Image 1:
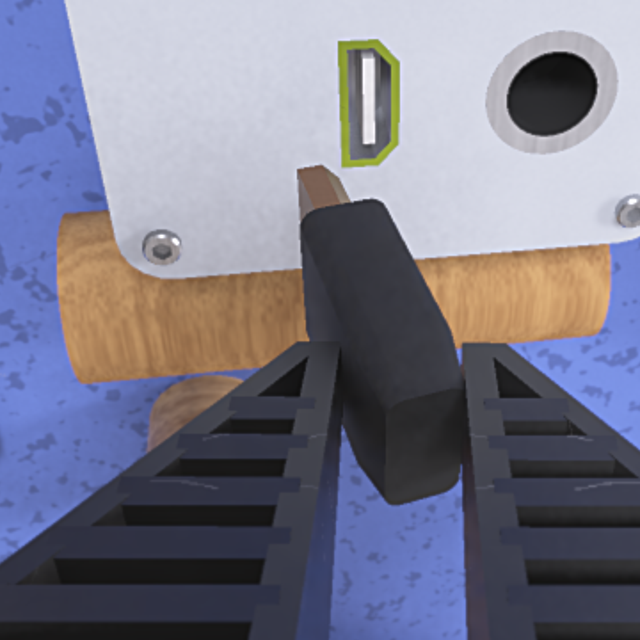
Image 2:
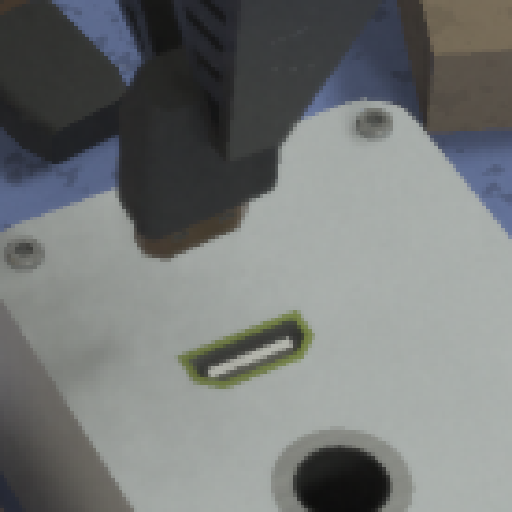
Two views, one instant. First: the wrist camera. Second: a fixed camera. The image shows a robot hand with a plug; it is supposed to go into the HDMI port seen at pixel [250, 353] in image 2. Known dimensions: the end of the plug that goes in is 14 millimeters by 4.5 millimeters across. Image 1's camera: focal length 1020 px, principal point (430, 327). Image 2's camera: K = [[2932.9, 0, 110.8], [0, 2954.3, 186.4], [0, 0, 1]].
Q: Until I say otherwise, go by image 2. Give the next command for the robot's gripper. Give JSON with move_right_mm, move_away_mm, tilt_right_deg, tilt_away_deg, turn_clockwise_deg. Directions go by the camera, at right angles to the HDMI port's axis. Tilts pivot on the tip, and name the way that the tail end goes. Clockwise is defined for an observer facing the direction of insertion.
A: {"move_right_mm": 7.2, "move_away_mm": -4.6, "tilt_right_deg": -2, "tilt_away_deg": 11, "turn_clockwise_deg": 0}
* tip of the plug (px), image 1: (319, 216)
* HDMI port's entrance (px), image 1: (369, 105)
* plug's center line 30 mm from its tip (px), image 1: (411, 419)
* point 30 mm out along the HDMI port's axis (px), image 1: (409, 256)
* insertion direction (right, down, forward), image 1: [-0.17, -0.65, 0.74]
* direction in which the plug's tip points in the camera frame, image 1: [-0.34, -0.67, 0.66]
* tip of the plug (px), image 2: (194, 230)
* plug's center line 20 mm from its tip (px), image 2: (200, 136)
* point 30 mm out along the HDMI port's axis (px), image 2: (258, 180)
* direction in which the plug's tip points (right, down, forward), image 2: [-0.01, 0.54, 0.84]
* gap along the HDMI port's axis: 16.3 mm
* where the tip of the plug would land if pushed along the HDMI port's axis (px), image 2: (192, 322)
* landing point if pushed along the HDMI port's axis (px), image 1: (307, 139)
